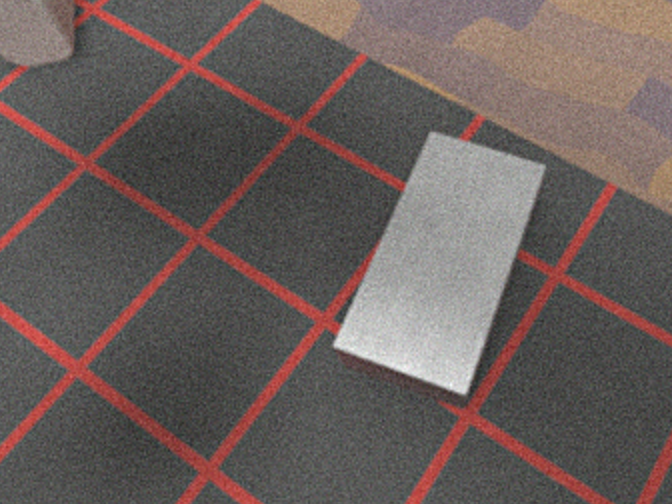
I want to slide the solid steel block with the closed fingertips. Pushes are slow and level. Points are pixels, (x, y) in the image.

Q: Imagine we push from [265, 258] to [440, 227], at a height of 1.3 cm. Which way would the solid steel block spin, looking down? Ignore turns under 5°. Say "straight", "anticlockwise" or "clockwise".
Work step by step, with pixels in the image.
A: In the image, it goes mostly right.
The center of mass is at [446, 264].
The push's line passes above the center of mass.
Pushing right, above the center of mass, turns it clockwise.
Answer: clockwise
